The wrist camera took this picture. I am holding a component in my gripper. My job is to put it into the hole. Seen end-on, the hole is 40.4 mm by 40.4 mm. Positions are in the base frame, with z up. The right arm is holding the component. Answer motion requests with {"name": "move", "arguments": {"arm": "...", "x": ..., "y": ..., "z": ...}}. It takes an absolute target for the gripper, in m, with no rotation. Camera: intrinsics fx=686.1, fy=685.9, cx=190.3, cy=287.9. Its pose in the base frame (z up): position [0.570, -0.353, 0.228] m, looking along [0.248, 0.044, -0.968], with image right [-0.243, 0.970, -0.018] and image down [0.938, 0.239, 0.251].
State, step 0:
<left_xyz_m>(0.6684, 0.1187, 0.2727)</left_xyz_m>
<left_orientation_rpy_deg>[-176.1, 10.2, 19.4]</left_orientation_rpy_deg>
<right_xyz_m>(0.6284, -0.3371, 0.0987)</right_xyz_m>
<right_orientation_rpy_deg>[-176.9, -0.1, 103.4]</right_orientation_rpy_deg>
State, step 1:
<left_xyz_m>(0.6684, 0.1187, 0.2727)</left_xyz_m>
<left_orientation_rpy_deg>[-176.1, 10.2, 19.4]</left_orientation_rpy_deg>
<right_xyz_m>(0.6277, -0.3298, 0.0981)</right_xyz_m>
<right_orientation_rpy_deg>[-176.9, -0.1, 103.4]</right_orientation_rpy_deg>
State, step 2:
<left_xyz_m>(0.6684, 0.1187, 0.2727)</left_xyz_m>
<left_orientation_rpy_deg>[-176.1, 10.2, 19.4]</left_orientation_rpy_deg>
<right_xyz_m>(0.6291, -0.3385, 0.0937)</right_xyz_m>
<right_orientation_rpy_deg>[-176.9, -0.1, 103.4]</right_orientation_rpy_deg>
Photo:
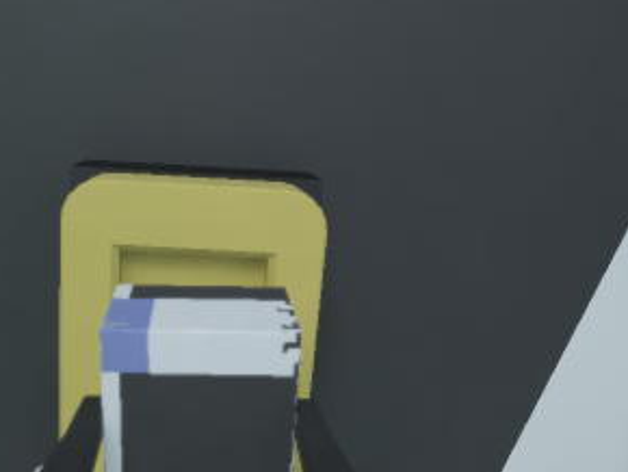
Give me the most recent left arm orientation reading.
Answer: [-176.1, 10.2, 19.4]
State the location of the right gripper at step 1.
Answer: (0.6277, -0.3298, 0.0981)
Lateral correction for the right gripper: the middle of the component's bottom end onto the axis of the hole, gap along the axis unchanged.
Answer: {"name": "move", "arguments": {"arm": "right", "x": 0.6289, "y": -0.3416, "z": 0.0937}}
